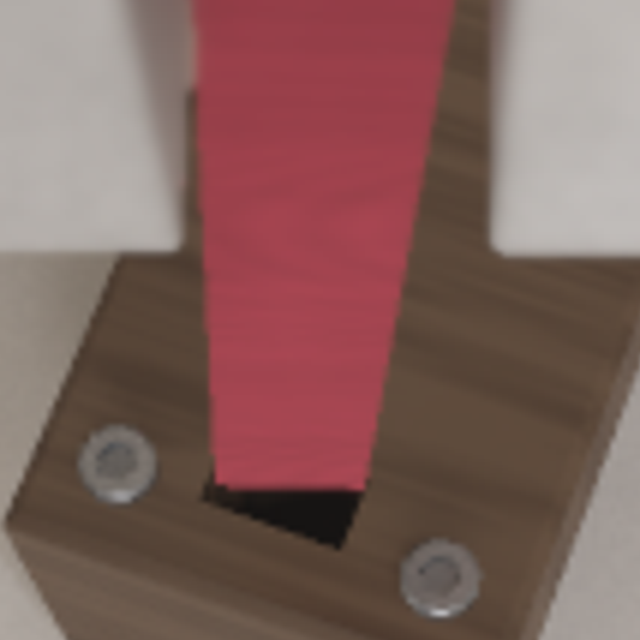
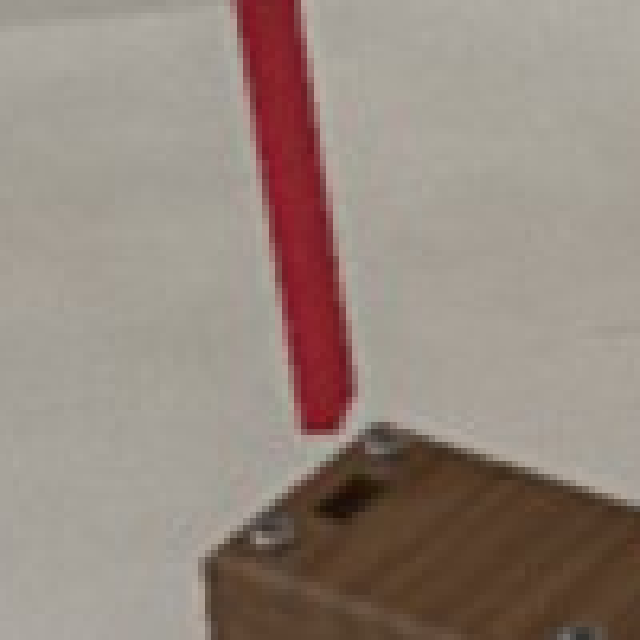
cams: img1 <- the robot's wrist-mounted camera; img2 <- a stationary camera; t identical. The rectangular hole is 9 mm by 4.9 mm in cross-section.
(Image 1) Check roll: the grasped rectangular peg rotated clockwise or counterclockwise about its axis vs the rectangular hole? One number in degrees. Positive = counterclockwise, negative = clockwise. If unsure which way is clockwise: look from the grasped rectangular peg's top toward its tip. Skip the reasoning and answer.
20
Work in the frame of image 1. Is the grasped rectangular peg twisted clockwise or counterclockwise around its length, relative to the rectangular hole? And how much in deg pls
20 deg counterclockwise
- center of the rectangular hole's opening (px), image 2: (351, 498)
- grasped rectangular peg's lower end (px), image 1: (290, 452)
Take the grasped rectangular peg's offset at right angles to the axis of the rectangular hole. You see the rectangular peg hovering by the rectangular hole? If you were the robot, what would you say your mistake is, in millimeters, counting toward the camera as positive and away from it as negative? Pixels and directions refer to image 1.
+2 mm
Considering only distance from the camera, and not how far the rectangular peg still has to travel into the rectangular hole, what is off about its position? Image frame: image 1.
It is too close to the camera
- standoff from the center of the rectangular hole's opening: 11 mm
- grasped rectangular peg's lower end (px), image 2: (329, 413)
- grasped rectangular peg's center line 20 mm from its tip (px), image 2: (305, 254)
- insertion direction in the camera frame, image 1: [0.01, 0.25, 0.97]
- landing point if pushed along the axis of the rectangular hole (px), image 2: (335, 501)
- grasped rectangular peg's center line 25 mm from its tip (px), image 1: (300, 293)
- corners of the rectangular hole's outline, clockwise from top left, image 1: (228, 427), (370, 477), (341, 551), (198, 500)
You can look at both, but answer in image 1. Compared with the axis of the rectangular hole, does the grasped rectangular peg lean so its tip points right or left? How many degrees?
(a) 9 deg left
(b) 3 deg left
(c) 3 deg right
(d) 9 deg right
b
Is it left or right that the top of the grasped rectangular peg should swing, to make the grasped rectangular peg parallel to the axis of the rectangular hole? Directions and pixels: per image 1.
left
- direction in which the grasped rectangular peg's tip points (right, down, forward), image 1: [-0.06, 0.20, 0.98]
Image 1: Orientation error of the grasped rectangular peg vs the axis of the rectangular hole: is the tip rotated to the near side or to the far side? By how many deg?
3 deg to the far side
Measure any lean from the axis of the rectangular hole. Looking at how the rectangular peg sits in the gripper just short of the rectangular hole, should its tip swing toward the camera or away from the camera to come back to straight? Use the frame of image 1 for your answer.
Its tip should swing 3° toward the camera.
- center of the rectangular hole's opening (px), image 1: (284, 488)
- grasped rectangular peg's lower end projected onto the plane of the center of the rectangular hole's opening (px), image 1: (299, 514)
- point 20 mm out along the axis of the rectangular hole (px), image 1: (264, 365)
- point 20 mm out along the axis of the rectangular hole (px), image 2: (341, 337)
